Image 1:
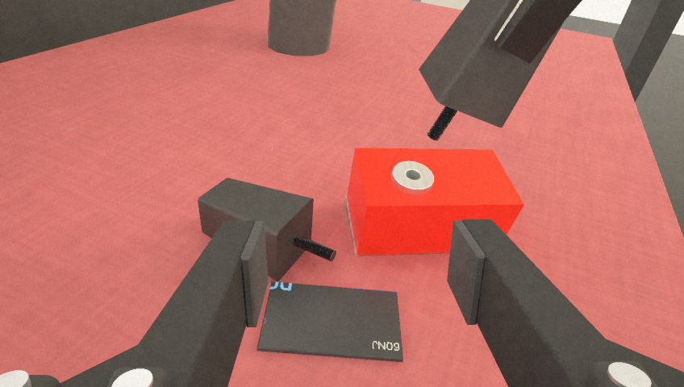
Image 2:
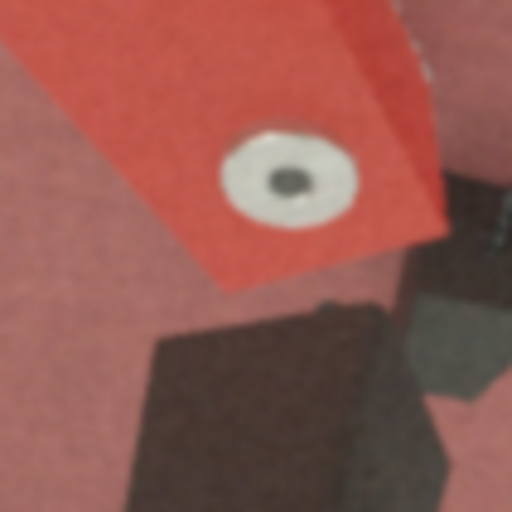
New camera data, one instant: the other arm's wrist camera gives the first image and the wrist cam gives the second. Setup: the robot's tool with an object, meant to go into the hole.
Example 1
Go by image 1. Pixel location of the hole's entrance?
[413, 174]

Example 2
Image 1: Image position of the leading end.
[432, 137]

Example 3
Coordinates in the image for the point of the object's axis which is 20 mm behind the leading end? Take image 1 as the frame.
[457, 99]

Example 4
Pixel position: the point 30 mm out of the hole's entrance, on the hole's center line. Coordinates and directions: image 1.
[427, 125]

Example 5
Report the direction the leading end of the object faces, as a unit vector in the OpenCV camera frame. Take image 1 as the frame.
[-0.41, 0.73, 0.55]

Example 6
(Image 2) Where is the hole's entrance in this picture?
[291, 184]

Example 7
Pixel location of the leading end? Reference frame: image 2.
[332, 314]

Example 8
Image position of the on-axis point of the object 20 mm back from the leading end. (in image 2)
[311, 404]

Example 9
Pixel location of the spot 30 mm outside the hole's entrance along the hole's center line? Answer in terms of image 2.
[299, 338]

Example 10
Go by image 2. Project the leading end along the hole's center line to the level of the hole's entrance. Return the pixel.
[322, 170]

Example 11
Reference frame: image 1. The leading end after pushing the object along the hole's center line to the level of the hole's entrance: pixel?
[418, 182]

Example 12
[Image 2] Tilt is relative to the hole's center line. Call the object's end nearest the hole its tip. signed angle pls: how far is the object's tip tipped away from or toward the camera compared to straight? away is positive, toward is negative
+16.0°

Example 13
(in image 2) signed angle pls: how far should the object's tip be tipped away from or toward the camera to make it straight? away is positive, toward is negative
-16.0°

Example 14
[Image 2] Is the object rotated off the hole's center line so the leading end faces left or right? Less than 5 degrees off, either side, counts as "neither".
right

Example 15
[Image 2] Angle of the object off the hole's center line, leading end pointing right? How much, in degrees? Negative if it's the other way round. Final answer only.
11.0

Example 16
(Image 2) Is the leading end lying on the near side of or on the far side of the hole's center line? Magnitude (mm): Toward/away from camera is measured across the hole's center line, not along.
near side, 3 mm

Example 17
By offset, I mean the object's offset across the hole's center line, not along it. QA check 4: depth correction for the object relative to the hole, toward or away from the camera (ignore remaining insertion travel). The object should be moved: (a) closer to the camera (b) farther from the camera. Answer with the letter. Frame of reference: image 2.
b
